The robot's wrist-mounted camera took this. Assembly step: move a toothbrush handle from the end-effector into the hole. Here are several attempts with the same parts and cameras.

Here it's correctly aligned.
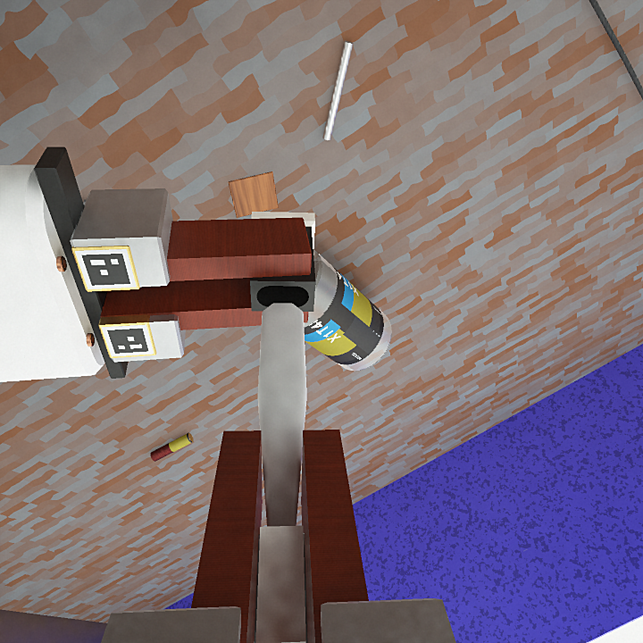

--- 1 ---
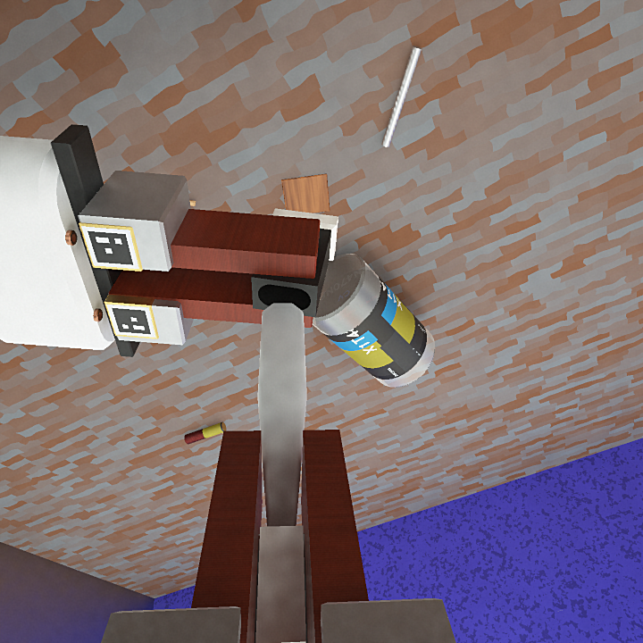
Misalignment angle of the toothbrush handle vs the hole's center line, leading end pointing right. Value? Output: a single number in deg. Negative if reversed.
-11

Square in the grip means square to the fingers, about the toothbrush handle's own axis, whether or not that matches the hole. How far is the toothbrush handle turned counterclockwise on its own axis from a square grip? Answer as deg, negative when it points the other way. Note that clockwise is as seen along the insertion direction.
0

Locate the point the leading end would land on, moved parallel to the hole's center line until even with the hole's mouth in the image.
(283, 304)

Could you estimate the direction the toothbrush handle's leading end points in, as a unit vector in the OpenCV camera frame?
[-0.05, -0.68, 0.73]

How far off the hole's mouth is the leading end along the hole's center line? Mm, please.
1 mm
